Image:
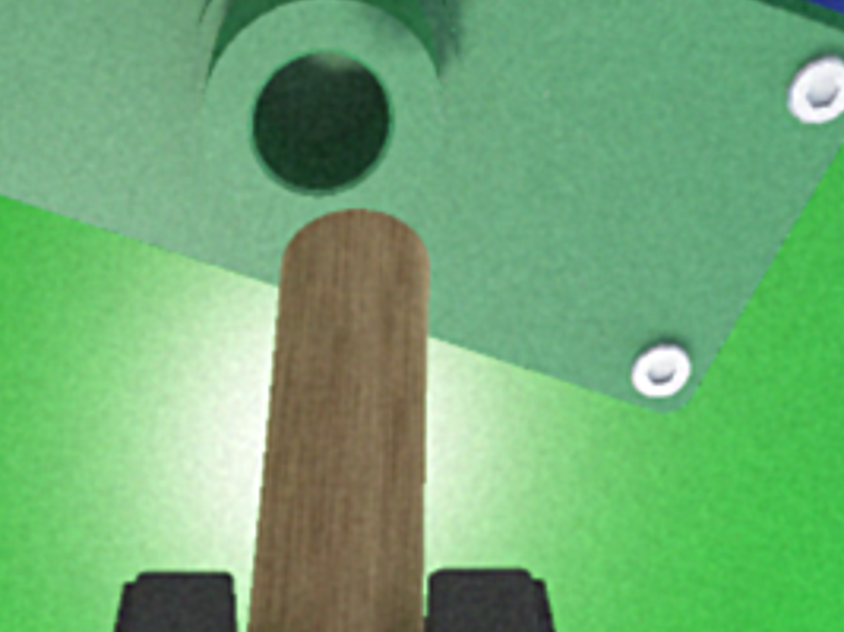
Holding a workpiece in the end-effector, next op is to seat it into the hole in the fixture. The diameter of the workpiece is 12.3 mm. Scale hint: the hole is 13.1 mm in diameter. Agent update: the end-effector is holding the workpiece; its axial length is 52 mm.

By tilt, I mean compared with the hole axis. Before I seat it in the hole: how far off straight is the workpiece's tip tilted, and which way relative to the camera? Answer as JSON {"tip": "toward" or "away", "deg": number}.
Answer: {"tip": "toward", "deg": 16}
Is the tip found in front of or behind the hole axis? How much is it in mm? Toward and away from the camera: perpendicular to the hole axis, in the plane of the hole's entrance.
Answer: 2.7 mm behind
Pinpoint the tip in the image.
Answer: (354, 270)
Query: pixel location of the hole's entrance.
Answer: (320, 124)
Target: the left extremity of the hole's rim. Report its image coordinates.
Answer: (252, 128)
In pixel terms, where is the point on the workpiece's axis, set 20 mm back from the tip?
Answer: (344, 443)
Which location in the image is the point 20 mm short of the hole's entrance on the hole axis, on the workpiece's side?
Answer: (319, 204)
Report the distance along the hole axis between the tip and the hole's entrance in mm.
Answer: 27.9 mm
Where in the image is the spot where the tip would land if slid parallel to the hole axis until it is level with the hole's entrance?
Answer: (351, 151)
